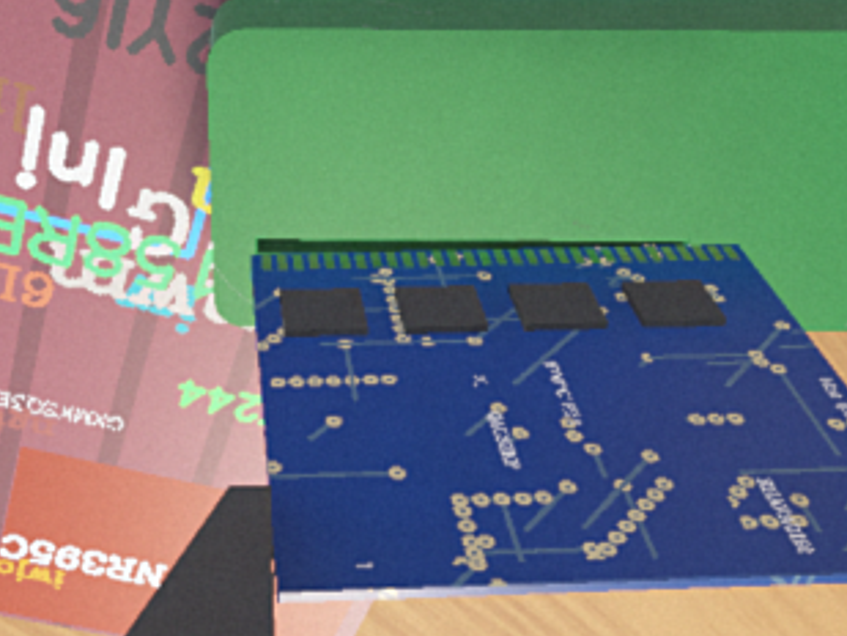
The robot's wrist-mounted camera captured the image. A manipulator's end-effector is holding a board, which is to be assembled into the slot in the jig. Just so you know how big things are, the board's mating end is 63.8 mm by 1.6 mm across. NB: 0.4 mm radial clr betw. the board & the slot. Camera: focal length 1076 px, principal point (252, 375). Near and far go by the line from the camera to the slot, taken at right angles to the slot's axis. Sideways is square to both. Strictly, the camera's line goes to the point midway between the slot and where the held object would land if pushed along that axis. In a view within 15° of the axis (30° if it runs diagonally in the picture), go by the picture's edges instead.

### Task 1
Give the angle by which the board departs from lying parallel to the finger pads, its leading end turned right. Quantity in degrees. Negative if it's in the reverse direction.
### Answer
-2
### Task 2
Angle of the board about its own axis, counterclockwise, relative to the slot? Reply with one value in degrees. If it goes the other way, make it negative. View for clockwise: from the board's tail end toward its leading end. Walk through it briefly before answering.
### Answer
Across its leading end, its midline runs from (258, 259) to (727, 248)
Matched to the slot, that would run from (258, 259) to (727, 248)
So it's rolled about 0°
Answer: 0
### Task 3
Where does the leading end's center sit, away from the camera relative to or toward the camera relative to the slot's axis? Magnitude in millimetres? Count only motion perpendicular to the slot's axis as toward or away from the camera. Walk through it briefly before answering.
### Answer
Leading end at (494, 253), slot at (470, 248)
Gap along the axis ≈ 20.5 mm
Pushed straight in, it lands at (471, 179)
Its miss has a component of 65.0 px toward the camera
Scale that way ≈ 5.78 px/mm
Offset = 65.0 / 5.78 = 11.2 mm
Answer: toward, 11.2 mm
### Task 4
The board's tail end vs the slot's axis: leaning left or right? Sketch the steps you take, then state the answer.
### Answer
Leading end at (494, 253)
50 mm back along its center line: (612, 533)
If it were straight, that would be at (583, 534)
The difference has a component of 27.9 px right
At about 11.06 px/mm, that's 27.9 / 11.06 = 2.5 mm
Its tail end leans asin(2.5 / 50) = 3° that way, so its leading end points left
Answer: right
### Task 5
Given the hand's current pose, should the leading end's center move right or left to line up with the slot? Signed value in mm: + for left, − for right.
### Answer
3.0
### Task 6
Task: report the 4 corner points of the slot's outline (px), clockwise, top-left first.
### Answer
(261, 240), (682, 243), (678, 256), (261, 253)
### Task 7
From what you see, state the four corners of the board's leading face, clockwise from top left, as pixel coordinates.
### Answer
(258, 253), (728, 243), (725, 253), (258, 264)
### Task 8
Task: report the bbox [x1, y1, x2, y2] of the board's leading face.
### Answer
[258, 243, 728, 264]
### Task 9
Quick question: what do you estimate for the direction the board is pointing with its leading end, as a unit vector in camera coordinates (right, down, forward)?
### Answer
[-0.04, -0.61, 0.79]
